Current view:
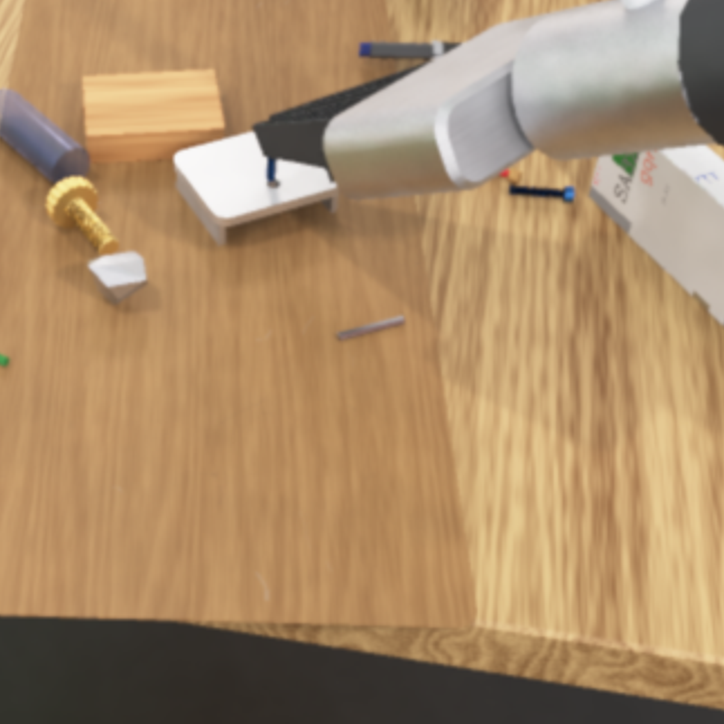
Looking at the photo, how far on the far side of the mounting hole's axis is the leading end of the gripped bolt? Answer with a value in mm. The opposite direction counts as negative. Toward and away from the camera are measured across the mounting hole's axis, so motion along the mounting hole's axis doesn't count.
0.8

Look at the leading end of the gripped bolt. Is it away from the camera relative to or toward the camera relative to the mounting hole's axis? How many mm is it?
away, 0.8 mm

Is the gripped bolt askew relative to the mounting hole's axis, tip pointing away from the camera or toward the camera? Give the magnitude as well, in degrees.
Can't tell exactly from this view: probably between 30 degrees toward and 7 degrees away. I'd look again from closer, or from another side.

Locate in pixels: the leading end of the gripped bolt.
(270, 178)

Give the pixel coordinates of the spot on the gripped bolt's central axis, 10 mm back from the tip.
(271, 160)

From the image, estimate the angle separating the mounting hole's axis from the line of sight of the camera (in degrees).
53 degrees
